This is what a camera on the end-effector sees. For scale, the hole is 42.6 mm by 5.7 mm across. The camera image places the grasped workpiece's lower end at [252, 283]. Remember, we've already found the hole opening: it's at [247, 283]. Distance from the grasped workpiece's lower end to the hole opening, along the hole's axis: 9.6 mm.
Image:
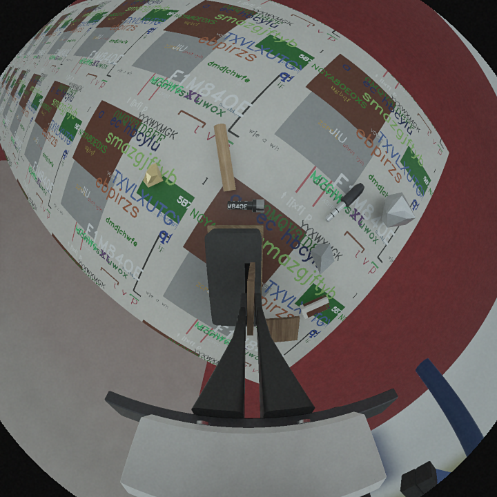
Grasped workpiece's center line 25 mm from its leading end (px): [251, 293]
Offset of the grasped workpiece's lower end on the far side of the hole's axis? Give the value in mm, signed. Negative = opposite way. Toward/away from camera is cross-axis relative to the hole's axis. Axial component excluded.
-4.7
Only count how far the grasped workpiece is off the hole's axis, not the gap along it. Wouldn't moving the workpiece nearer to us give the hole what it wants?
No
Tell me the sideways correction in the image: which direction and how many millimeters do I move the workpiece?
Left, 4.4 mm
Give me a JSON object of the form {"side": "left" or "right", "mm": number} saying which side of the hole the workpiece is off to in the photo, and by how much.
{"side": "right", "mm": 4.4}
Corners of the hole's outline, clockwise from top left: [244, 263], [250, 263], [250, 301], [245, 301]
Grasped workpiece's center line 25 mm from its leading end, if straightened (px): [252, 297]
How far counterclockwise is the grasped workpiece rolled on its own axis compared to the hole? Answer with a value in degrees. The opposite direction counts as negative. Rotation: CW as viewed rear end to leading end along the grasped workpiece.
0
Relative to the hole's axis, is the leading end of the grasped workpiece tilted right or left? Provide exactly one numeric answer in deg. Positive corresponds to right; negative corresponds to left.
2
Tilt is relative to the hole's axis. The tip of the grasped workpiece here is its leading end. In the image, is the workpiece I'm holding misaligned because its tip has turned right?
Yes
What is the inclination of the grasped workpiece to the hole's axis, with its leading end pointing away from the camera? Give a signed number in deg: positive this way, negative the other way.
7
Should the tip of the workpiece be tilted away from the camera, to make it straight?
No
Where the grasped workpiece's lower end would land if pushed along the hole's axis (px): [252, 279]
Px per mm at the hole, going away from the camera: 0.9
